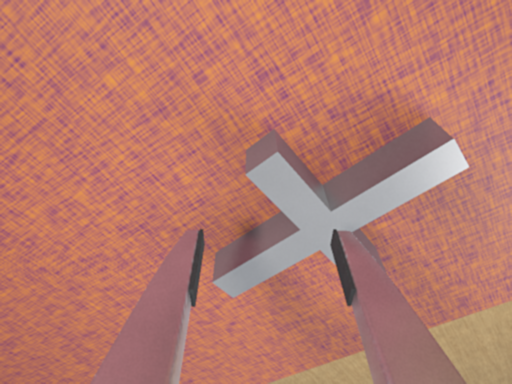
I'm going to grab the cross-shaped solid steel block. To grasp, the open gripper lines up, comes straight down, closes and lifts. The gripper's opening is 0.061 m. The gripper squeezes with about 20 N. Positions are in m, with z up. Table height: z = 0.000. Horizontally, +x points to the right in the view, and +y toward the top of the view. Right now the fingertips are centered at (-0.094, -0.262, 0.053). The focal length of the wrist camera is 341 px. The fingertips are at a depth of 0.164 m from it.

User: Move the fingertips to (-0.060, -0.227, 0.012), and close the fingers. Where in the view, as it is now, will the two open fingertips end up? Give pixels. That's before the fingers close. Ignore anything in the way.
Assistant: (272, 130) and (389, 132)

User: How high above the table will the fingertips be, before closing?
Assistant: 0.012 m

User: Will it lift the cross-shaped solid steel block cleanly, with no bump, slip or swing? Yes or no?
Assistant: No

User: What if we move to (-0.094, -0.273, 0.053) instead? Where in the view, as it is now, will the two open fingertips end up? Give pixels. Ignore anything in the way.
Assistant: (206, 253) and (328, 253)

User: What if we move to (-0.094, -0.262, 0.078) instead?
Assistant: (197, 277) and (343, 277)

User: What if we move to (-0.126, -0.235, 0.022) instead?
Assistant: (141, 155) and (262, 156)

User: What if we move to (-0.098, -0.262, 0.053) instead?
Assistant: (195, 236) and (322, 236)
